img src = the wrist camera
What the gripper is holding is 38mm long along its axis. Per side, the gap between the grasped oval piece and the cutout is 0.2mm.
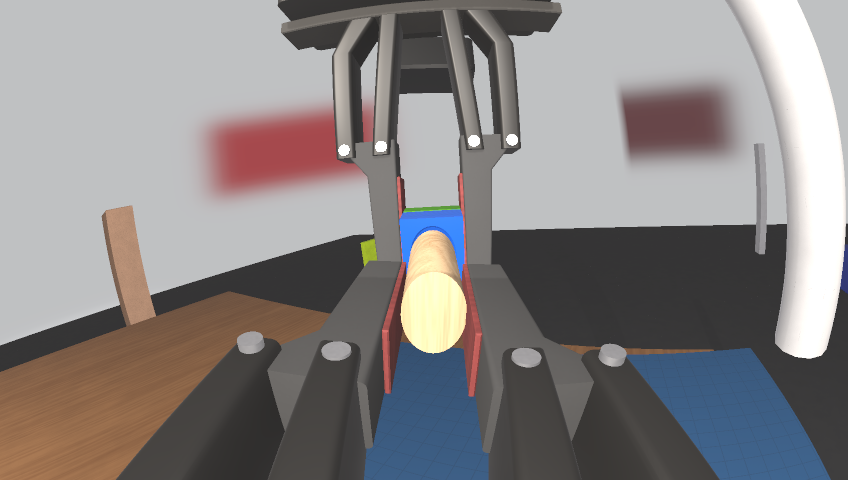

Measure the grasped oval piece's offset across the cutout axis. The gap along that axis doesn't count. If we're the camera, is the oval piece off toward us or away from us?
toward us
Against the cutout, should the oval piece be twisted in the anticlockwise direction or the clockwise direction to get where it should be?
anticlockwise
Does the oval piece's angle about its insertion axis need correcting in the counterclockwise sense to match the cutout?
Yes.
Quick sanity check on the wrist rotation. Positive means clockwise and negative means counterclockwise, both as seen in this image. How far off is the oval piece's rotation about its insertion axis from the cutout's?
4.1°
